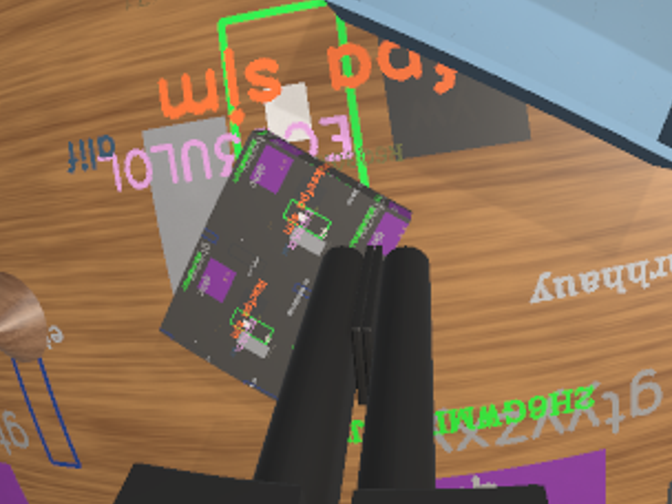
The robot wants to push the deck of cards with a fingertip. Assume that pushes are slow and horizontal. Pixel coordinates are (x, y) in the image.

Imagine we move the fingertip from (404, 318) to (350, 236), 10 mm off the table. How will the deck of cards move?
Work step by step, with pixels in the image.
In the image, it goes mostly up.
The center of mass is at (279, 275).
The push's line passes right of the center of mass.
Pushing up, right of the center of mass, turns it counterclockwise.
Answer: It slides, and turns counterclockwise by about 30° (seen from above).
